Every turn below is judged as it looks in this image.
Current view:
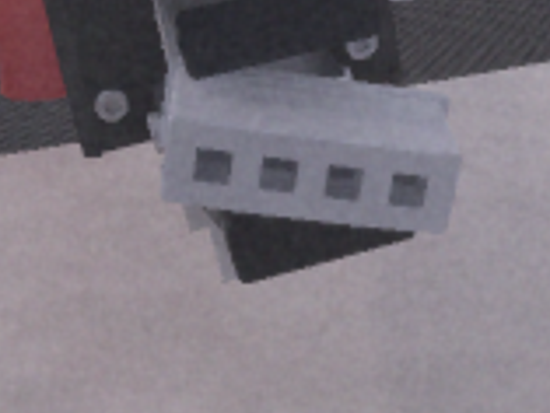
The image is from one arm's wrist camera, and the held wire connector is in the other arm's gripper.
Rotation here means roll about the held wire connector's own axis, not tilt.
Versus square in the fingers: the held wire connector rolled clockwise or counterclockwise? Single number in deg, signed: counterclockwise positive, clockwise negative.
-20.0
